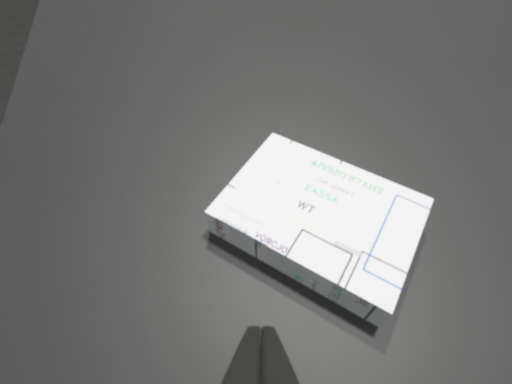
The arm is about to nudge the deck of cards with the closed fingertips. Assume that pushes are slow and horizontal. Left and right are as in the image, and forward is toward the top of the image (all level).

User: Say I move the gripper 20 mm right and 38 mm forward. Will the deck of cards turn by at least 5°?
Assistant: No.

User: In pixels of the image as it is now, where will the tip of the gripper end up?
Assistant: (304, 240)

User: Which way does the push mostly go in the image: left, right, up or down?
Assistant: up
